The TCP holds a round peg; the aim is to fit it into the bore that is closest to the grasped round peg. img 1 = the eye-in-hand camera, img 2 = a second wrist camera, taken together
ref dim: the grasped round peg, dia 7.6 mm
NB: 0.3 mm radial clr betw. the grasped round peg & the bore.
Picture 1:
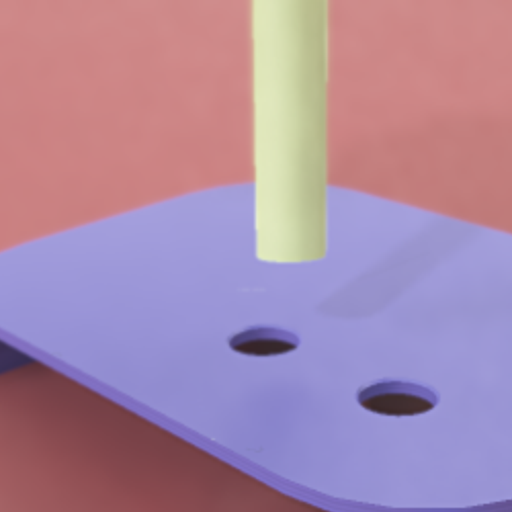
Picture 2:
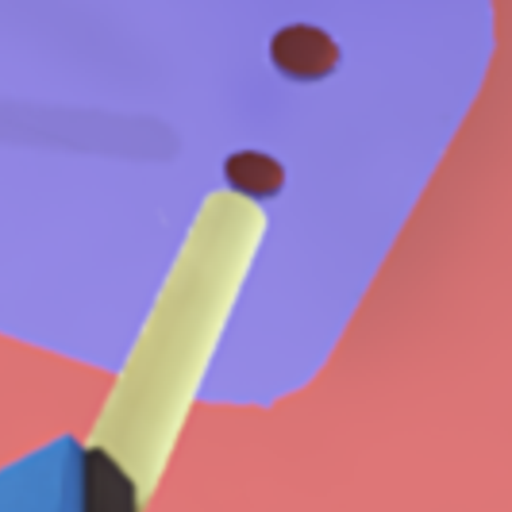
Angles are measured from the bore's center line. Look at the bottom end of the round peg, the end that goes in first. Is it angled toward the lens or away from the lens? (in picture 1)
toward
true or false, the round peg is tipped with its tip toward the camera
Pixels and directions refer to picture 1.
true
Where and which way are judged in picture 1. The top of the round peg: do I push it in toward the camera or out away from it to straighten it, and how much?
In toward the camera, 10 degrees
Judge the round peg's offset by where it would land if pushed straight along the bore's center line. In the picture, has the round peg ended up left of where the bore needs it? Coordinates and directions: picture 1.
No
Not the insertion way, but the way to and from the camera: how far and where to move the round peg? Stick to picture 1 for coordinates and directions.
1.3 mm farther from the camera
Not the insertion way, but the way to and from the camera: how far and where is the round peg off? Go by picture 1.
1.3 mm too close to the camera
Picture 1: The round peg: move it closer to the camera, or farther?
Farther
